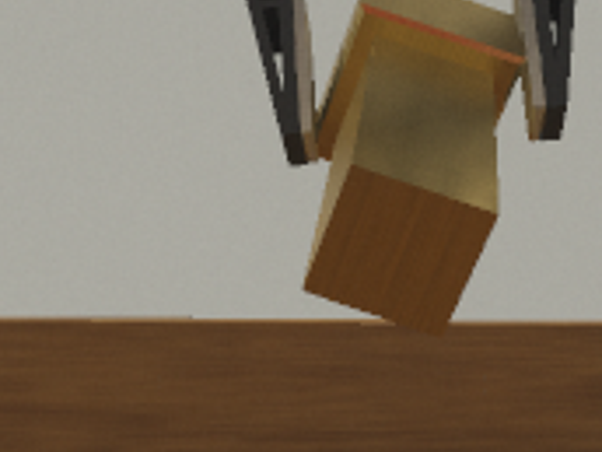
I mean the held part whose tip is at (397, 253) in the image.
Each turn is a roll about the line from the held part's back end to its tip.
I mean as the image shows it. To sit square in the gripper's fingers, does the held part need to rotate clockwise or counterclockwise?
counterclockwise
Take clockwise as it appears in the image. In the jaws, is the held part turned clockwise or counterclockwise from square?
clockwise
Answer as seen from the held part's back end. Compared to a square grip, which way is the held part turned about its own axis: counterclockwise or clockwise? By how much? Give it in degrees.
25 degrees counterclockwise
